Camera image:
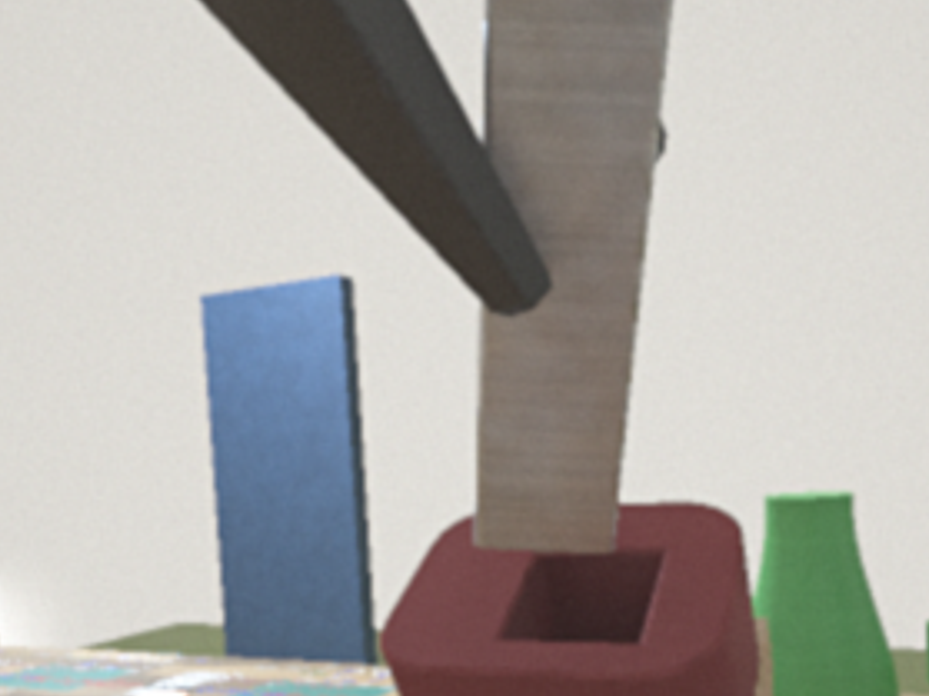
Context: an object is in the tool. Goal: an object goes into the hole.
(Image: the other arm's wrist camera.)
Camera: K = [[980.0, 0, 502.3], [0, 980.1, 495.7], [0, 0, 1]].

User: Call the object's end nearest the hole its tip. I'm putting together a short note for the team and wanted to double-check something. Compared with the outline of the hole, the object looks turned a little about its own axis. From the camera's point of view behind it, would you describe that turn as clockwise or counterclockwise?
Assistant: Counterclockwise
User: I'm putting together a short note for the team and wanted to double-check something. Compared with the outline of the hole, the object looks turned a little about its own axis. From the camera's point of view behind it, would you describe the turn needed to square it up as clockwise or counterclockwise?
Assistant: Clockwise
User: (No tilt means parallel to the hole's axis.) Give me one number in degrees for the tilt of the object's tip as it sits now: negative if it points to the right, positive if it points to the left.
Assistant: +15°
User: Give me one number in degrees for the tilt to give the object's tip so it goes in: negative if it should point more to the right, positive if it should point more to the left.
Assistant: -15°
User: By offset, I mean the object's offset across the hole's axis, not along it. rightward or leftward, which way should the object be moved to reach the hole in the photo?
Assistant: rightward
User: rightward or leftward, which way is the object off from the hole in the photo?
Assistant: leftward
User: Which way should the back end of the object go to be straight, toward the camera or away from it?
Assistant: Away from the camera, by 3°.
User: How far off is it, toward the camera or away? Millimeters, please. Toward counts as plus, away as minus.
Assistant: -5.4 mm
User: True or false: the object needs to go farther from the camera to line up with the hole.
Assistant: False
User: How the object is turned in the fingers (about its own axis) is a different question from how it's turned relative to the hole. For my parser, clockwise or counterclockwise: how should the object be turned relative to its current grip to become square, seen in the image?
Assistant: clockwise
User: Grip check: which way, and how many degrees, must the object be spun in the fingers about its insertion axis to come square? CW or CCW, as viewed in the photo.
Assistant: CW 29°
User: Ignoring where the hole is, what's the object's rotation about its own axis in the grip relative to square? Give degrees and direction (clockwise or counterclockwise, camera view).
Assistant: 29° counterclockwise
